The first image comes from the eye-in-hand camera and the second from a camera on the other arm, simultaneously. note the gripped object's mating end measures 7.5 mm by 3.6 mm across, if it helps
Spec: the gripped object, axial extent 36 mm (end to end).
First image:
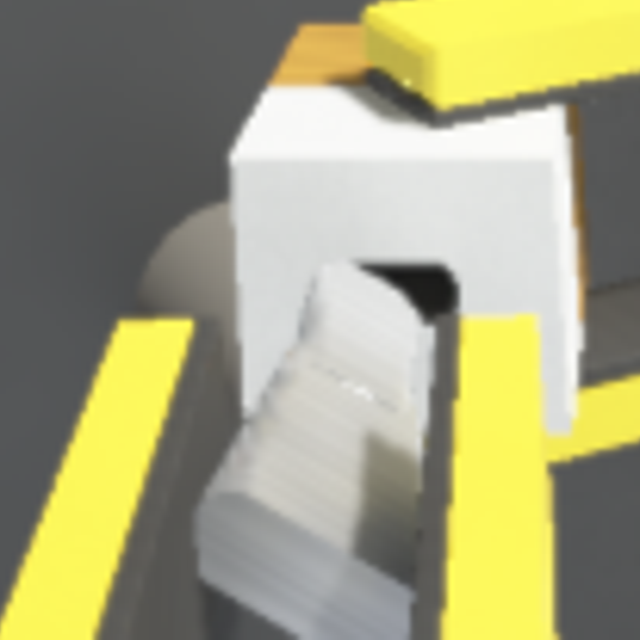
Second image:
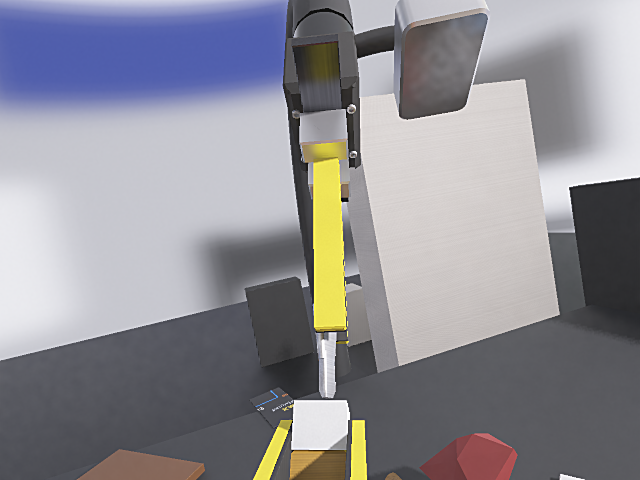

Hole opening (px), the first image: (398, 293)
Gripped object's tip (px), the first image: (364, 292)
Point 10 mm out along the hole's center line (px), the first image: (380, 356)
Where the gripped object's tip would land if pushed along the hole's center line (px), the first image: (371, 272)

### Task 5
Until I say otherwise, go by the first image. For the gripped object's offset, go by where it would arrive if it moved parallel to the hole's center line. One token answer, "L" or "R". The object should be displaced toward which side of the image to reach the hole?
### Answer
R

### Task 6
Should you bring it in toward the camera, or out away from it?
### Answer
Out away from it

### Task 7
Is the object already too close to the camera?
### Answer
Yes
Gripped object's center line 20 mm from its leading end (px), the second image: (326, 344)

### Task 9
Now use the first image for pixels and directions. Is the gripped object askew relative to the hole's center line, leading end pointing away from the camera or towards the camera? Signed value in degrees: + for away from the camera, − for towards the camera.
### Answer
-0.1
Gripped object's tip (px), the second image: (327, 397)

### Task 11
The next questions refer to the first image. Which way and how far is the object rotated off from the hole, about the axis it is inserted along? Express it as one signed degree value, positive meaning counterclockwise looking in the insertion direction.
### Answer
-31.1°

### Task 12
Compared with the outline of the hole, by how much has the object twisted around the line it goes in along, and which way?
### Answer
Clockwise, 31.1°.
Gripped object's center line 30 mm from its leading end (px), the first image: (326, 531)

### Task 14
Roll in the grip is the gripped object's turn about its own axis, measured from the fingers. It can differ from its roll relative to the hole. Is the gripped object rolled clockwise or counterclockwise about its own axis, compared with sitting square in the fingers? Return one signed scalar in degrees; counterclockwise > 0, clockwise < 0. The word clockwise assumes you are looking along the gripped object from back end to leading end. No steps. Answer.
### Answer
-31.1

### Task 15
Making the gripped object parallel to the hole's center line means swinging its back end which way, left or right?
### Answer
Left

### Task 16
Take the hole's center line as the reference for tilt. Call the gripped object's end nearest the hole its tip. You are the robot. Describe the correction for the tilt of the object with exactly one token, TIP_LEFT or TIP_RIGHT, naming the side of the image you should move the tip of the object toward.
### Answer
TIP_RIGHT
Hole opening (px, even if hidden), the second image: (323, 406)
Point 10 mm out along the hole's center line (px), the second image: (323, 378)
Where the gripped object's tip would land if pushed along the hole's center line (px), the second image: (327, 407)
